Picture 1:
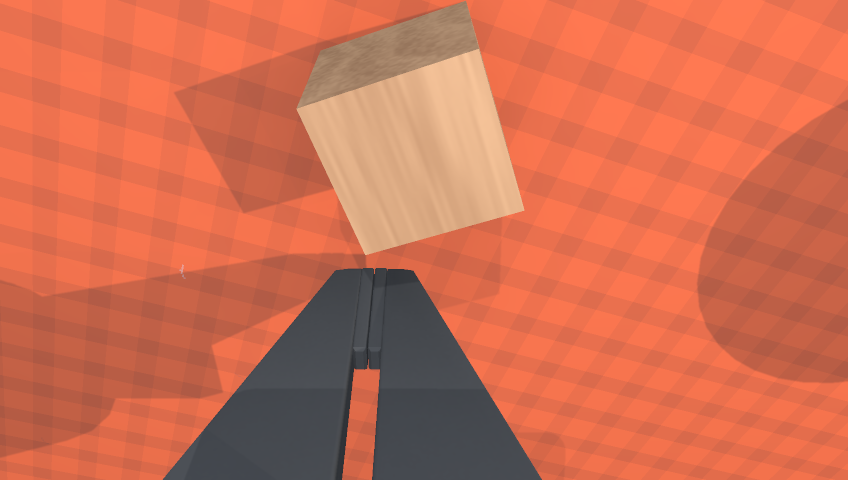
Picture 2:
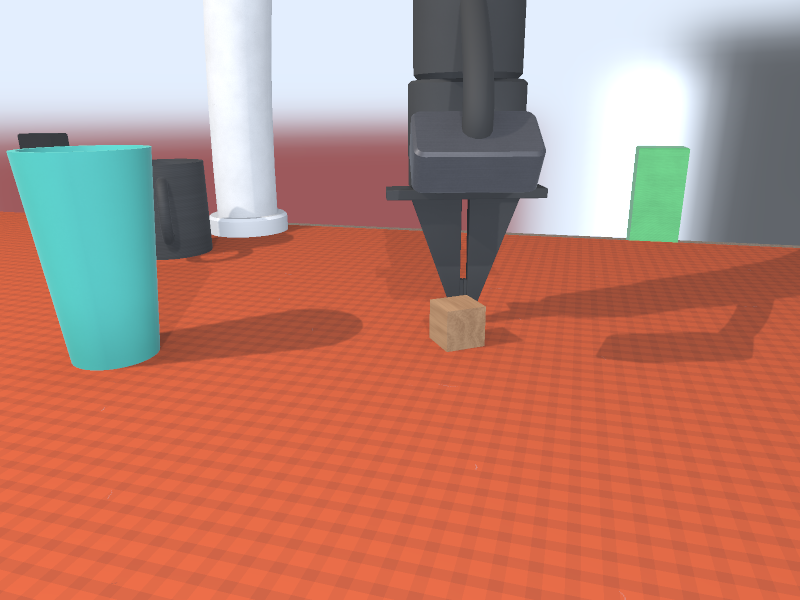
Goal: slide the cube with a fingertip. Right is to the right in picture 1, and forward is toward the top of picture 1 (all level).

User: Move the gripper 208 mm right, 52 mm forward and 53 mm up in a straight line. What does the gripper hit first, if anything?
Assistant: The cup
